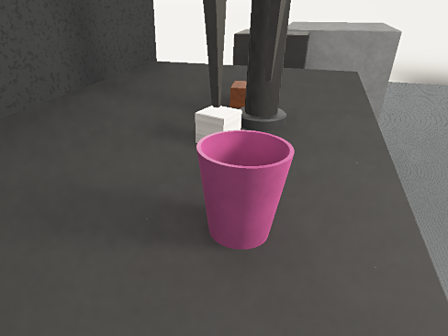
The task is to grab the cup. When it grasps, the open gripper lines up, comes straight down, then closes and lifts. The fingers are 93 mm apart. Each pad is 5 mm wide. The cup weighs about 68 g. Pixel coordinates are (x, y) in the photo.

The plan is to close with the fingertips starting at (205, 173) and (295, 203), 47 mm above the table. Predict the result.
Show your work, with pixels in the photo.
Way in: clear.
The fingers overlap it by 42 mm from their tips.
Width at the pads: 80 mm
Once gripped, the pads press on it head-on.
Weight: about 68 g
Center of mass: (241, 193), 6 mm horizontally from the middle of where it's gripped
The pads can hold that.
Answer: It's held firmly, and lifts cleanly.
